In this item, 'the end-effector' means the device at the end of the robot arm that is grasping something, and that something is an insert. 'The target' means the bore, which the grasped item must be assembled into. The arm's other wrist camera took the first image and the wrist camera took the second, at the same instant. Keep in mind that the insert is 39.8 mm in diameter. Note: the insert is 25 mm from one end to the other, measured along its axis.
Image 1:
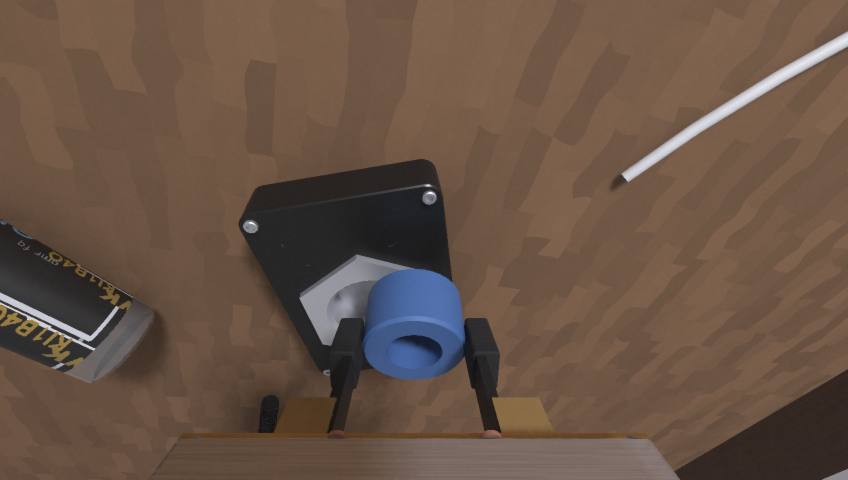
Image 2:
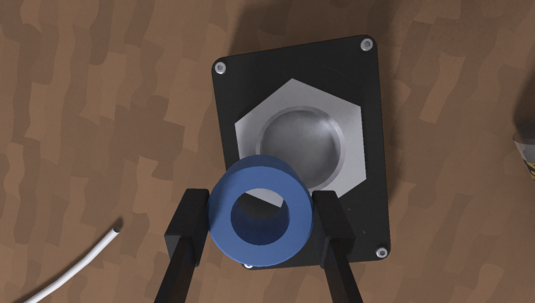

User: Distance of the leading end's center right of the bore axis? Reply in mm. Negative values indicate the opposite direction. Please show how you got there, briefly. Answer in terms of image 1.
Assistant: Leading end at (414, 302), bore at (373, 313)
Gap along the axis ≈ 13.0 mm
Pushed straight in, it lands at (412, 281)
Its miss has a component of 39.2 px right
Scale that way ≈ 2.11 px/mm
Offset = 39.2 / 2.11 = 18.6 mm
Final answer: +18.6
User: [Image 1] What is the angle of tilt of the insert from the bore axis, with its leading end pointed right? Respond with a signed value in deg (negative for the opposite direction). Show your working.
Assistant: Leading end at (414, 302)
20 mm back along its center line: (414, 341)
If it were straight, that would be at (417, 341)
The difference has a component of 3.7 px left
At about 2.56 px/mm, that's 3.7 / 2.56 = 1.4 mm
Its rear end leans asin(1.4 / 20) = 4° that way, so its leading end points right
Final answer: +4
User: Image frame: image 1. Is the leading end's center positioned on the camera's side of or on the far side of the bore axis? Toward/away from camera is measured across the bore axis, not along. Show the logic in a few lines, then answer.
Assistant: Leading end at (414, 302), bore at (373, 313)
Gap along the axis ≈ 13.0 mm
Pushed straight in, it lands at (412, 281)
Its miss has a component of 30.0 px towards the camera
Scale that way ≈ 1.45 px/mm
Offset = 30.0 / 1.45 = 20.7 mm
Final answer: Camera's side
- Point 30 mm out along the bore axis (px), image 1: (373, 367)
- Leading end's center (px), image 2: (260, 196)
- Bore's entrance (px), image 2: (300, 151)
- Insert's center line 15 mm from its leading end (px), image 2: (260, 207)
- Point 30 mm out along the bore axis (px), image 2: (307, 159)
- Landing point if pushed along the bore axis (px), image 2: (262, 189)
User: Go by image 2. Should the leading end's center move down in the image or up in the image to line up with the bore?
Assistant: Up
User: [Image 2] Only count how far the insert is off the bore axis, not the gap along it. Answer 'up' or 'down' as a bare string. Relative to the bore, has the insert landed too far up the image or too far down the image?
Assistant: down
